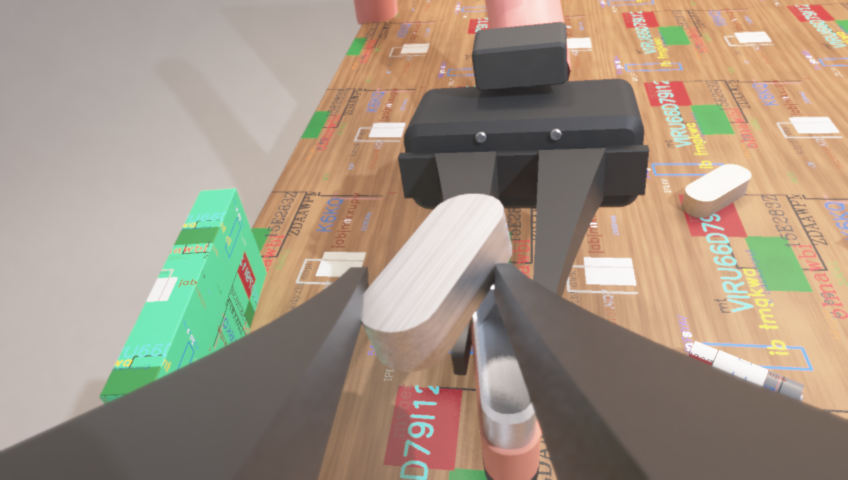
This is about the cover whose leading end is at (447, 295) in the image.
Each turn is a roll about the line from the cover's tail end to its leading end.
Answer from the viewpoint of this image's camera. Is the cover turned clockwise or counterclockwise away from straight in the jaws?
Clockwise
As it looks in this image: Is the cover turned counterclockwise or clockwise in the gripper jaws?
Clockwise
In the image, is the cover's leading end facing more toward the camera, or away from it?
Away
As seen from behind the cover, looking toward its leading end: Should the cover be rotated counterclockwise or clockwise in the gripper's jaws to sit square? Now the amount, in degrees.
32.2 deg counterclockwise
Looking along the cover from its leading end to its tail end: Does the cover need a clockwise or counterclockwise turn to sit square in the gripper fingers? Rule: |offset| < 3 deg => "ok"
Clockwise
